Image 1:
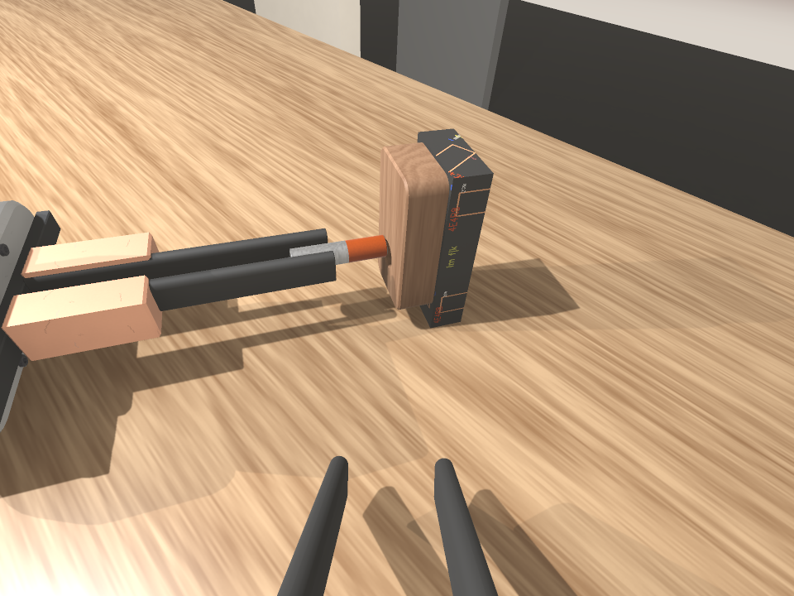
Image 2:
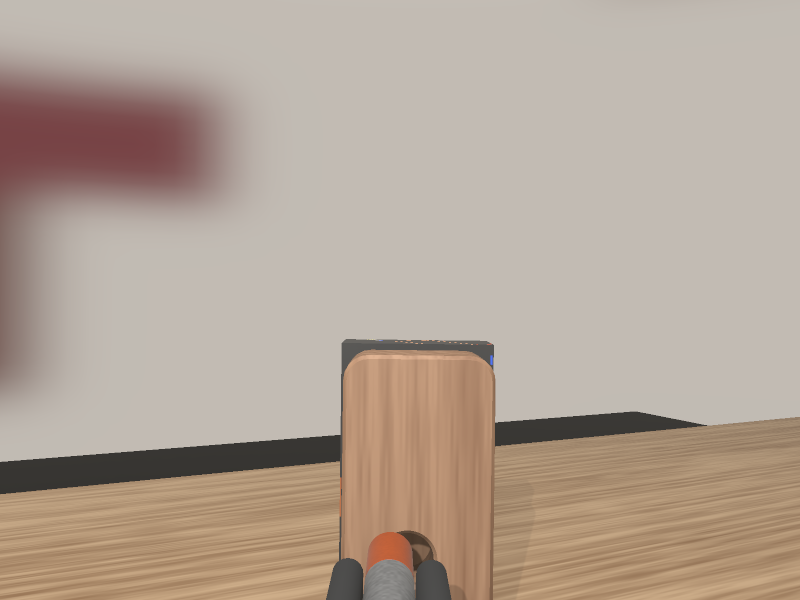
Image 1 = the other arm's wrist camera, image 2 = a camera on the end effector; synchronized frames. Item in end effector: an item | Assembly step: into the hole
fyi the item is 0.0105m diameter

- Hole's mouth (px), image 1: [387, 253]
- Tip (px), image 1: [384, 245]
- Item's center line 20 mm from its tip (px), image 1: [343, 252]
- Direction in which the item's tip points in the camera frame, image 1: [0.95, -0.18, 0.25]
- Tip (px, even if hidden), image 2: [390, 553]
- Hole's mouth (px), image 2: [407, 560]
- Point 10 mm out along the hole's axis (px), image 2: [408, 576]
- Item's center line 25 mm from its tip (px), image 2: [389, 596]
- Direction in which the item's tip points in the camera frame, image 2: [-0.01, -0.01, 1.00]
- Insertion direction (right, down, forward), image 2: [-0.01, -0.01, 1.00]
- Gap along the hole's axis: 0.2 mm
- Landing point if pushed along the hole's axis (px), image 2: [390, 553]
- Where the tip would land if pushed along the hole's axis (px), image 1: [384, 245]
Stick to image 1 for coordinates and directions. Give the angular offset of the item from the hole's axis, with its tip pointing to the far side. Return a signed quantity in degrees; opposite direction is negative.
0
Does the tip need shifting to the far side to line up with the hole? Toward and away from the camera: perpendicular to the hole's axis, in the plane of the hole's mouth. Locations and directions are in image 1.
No
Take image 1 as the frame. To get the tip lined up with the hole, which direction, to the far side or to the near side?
Near side
